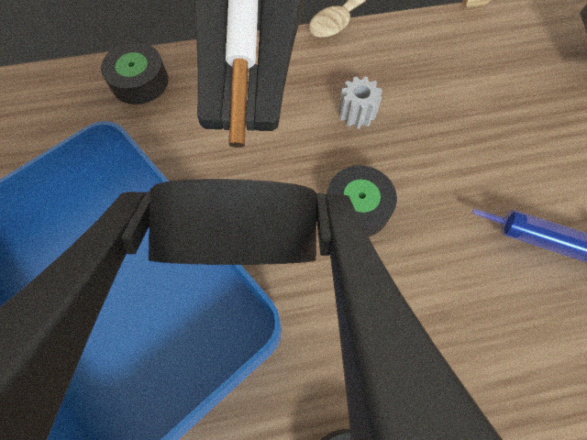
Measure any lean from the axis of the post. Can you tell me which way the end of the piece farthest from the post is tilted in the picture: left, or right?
Right
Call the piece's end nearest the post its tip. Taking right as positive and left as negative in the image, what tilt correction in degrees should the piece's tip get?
2°
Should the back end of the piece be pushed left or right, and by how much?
Left, 2°
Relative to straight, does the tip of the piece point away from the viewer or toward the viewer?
toward
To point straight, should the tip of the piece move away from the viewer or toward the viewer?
away
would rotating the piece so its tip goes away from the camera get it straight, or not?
yes
